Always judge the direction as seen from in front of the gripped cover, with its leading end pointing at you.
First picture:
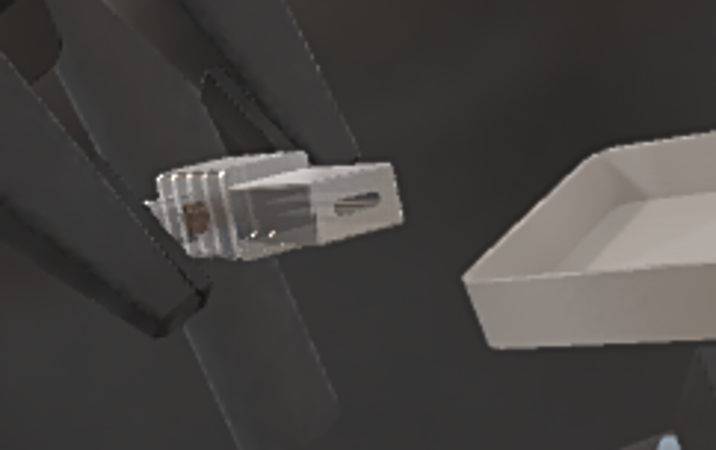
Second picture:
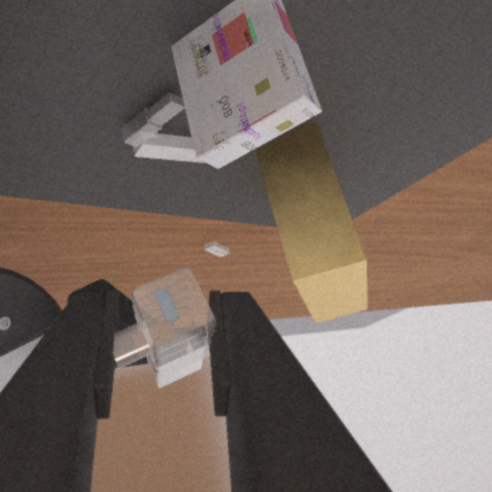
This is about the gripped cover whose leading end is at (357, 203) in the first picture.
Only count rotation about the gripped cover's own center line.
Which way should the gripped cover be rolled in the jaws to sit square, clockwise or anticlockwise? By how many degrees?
Anticlockwise, 24°
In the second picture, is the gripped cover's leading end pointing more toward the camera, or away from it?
Away
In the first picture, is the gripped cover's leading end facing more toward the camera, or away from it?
Toward
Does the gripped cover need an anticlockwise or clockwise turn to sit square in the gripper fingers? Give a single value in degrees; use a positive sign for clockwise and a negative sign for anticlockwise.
-24
